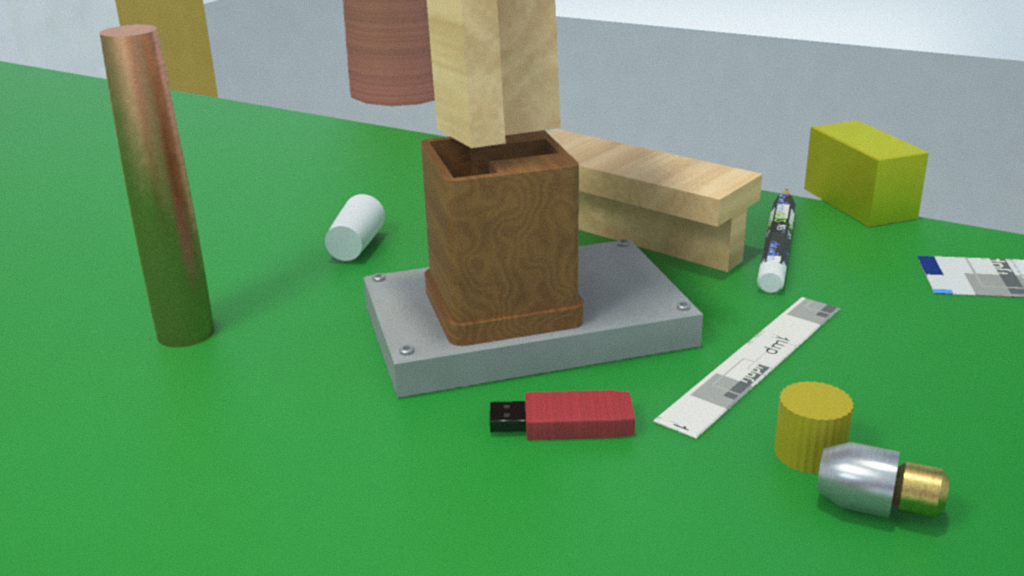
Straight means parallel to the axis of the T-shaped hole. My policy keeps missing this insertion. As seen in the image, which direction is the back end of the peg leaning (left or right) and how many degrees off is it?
Left, 1.6 degrees

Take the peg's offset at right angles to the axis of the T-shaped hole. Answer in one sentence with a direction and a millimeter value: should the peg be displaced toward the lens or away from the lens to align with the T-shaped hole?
It should be displaced 2.7 mm toward the lens.

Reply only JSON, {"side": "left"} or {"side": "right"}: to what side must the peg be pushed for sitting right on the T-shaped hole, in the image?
{"side": "left"}

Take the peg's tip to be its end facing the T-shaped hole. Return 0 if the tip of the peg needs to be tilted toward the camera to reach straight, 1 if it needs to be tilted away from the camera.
1

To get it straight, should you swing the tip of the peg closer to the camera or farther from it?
farther
